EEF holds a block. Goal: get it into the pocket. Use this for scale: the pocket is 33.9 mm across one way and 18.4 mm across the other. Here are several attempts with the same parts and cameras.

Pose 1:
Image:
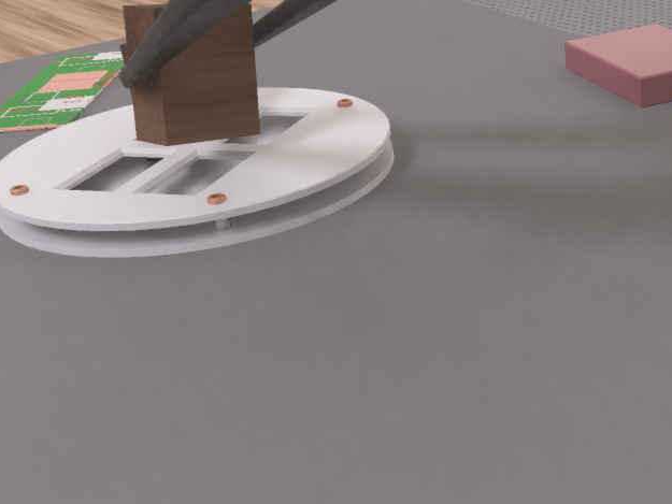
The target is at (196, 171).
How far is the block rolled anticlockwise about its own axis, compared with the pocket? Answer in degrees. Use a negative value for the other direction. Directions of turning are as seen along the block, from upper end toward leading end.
-26
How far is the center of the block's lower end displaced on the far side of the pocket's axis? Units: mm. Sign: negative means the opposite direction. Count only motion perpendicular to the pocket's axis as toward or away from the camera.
5.5
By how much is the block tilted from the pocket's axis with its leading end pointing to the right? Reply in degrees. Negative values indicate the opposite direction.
-7

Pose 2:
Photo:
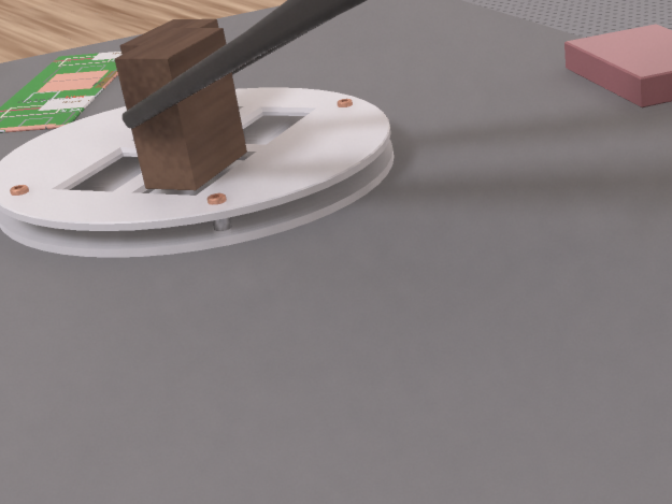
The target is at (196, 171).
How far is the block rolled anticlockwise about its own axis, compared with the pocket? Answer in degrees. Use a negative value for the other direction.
1
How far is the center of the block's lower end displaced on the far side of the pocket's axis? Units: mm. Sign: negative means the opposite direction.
0.3
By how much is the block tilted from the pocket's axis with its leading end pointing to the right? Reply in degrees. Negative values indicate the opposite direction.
0

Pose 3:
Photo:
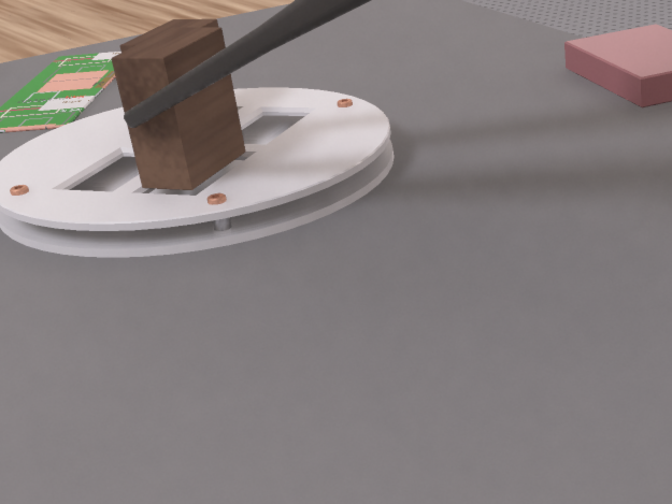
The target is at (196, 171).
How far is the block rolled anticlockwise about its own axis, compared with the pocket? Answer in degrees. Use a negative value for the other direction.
0
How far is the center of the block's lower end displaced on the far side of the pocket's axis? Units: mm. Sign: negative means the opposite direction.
0.0
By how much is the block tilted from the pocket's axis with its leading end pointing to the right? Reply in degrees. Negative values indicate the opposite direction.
0

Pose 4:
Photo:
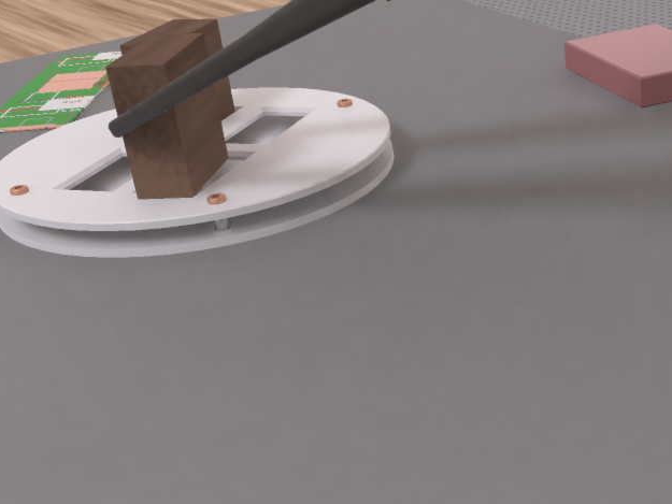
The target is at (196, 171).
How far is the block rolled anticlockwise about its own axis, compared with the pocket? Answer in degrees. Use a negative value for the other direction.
11
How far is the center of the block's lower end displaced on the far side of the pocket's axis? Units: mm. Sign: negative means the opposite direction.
-5.1
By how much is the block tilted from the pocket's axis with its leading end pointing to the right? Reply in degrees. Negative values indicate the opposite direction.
0

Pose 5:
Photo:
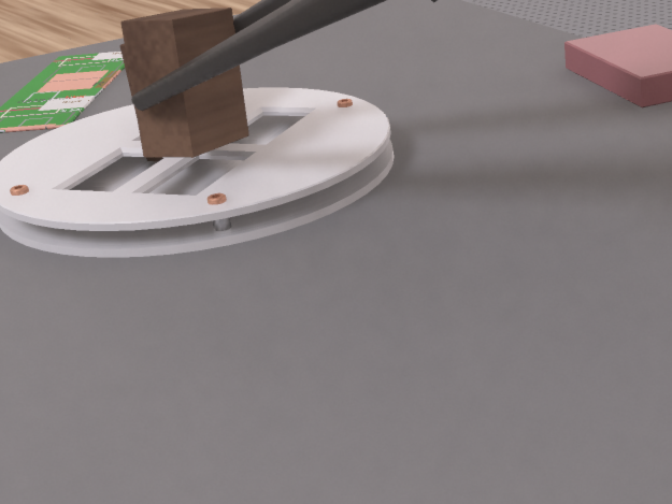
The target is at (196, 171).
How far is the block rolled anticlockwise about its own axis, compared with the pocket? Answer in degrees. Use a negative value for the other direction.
0
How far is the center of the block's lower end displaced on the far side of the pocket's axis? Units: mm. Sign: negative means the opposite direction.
4.1
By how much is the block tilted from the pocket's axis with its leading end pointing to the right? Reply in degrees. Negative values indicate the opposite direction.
-3

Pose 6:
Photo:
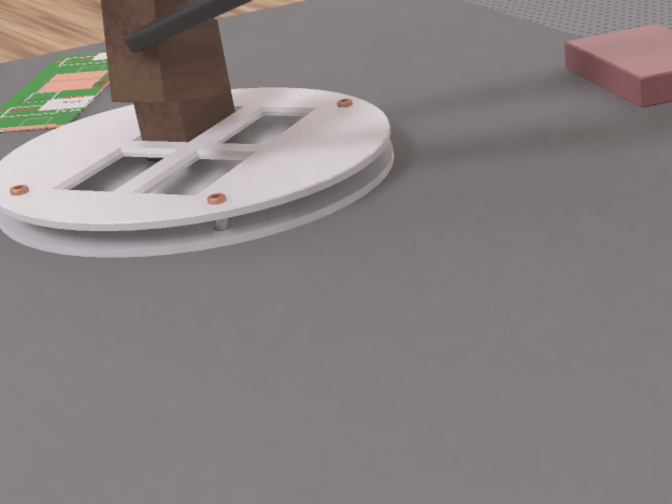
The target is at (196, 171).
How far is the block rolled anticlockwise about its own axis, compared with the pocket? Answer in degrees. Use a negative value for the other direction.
2
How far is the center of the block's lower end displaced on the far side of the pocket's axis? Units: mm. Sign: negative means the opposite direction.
4.8
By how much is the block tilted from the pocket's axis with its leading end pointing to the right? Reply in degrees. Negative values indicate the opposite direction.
-7

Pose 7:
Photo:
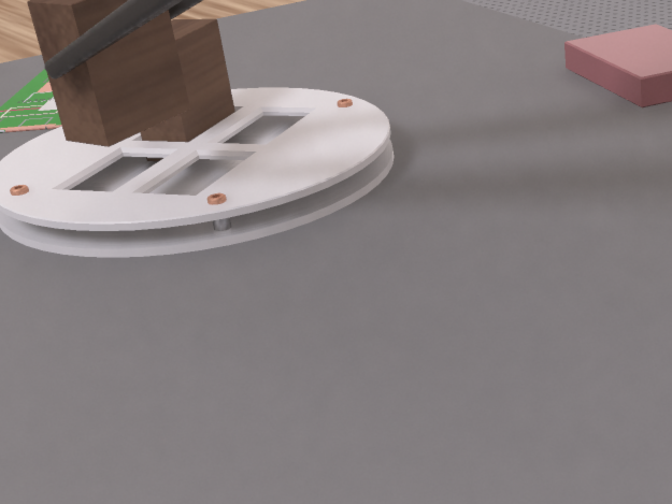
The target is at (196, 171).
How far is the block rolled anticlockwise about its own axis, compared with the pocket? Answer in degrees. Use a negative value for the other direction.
-13
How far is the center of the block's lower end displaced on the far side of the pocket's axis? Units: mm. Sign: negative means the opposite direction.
-8.6
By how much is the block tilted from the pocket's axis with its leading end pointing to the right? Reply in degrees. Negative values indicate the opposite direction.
1

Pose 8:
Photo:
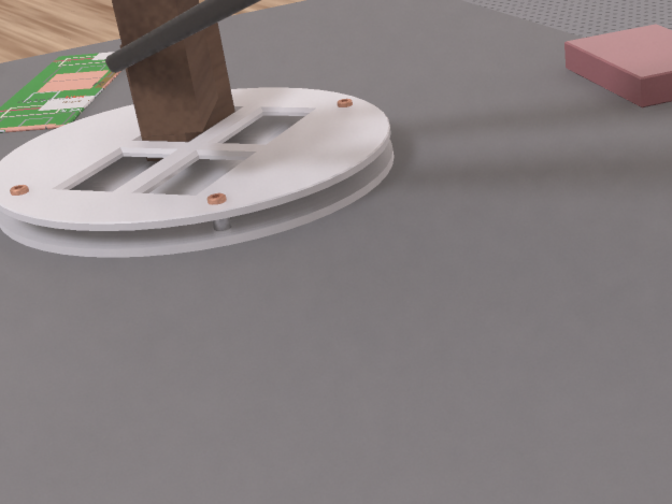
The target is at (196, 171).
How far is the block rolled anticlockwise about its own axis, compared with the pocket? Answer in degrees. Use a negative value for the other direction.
21
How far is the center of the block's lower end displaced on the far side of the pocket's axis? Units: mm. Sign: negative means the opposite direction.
0.7
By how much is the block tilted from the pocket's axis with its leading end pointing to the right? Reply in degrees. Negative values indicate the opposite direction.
0
